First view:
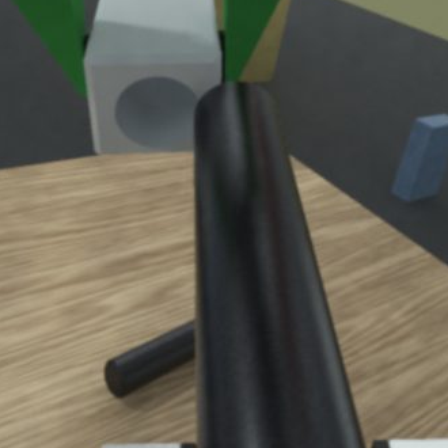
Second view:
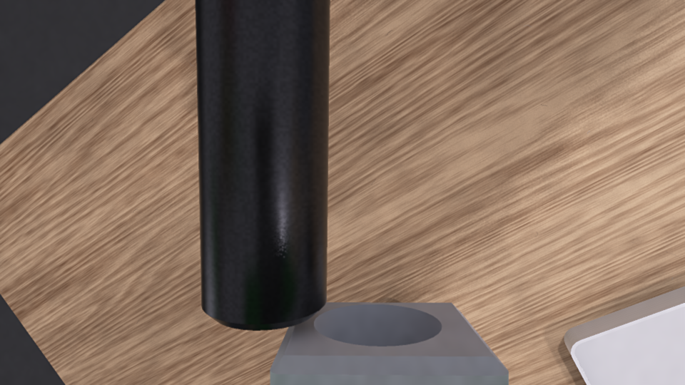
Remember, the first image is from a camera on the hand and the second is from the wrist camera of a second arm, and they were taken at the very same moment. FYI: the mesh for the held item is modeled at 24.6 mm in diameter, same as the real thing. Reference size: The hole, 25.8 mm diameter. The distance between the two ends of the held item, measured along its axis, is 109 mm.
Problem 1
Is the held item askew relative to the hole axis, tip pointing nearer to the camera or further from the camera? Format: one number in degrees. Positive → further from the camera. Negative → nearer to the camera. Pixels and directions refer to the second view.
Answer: 5
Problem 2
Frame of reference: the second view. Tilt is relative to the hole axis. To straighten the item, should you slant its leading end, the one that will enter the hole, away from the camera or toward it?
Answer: toward
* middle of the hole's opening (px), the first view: [158, 113]
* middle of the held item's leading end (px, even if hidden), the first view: [235, 115]
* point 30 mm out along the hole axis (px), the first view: [155, 181]
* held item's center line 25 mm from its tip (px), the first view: [241, 164]
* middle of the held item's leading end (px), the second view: [265, 309]
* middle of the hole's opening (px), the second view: [377, 322]
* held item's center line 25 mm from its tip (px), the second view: [265, 186]
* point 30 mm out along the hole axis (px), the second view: [377, 174]
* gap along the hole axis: 2.8 mm
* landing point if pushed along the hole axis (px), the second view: [265, 323]
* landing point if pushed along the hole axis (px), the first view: [234, 110]
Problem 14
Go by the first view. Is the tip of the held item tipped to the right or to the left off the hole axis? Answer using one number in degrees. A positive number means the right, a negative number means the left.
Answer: 1
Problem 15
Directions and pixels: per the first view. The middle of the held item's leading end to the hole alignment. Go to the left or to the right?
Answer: left
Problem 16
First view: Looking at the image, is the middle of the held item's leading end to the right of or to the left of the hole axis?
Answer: right
